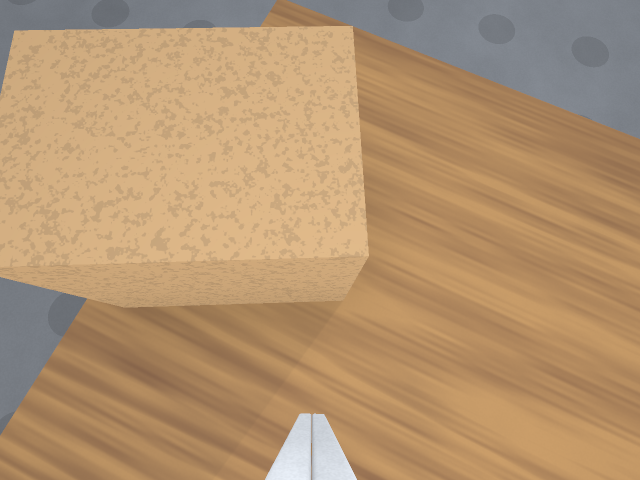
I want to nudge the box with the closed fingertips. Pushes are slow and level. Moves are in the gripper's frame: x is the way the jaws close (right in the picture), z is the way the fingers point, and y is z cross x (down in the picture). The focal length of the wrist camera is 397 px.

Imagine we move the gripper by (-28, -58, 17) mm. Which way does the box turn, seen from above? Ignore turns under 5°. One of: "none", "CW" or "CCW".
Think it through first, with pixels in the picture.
The push goes from (311, 424) to (238, 248).
In the picture, it goes mostly up.
The center of mass is at (215, 195). Projected to the push's height, it's at (217, 199).
The push's line passes through the center of mass.
Pushing up, through the center of mass, slides it with almost no turn.
Answer: none
